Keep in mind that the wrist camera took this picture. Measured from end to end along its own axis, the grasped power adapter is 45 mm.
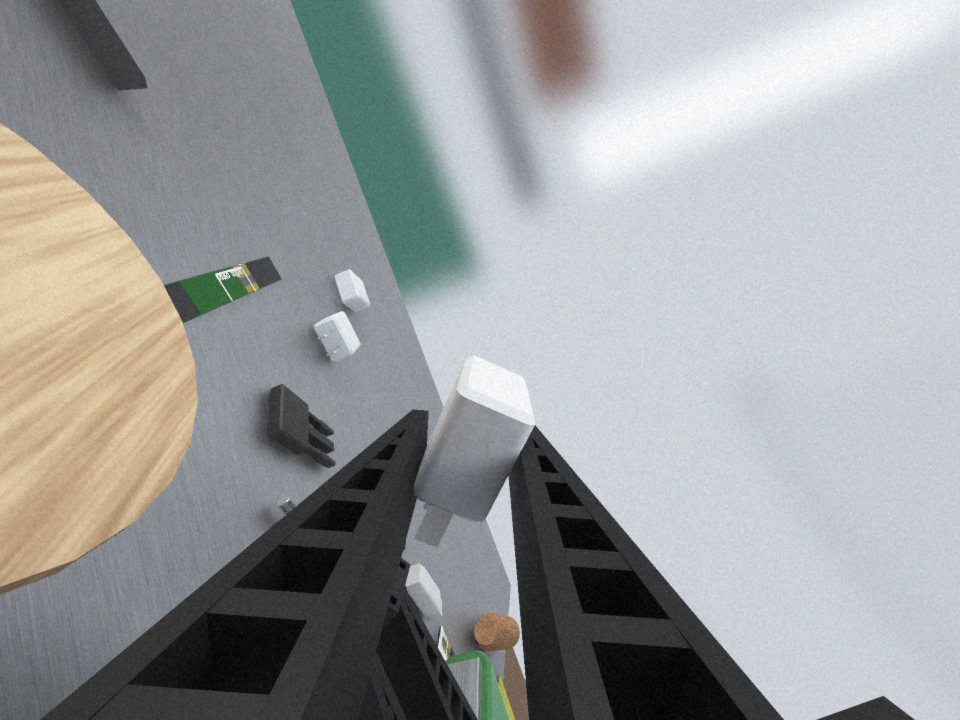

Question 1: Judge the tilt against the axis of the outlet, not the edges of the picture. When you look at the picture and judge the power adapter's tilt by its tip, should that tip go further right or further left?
The tip should go further left.

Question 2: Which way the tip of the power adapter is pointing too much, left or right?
It points too much to the right.

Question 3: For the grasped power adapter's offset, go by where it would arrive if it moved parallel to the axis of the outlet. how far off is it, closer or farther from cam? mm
farther, 4.6 mm

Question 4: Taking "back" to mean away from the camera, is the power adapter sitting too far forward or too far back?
too far back

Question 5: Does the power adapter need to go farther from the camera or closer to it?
Closer to the camera, by 4.6 mm.

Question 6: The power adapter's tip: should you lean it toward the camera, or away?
toward
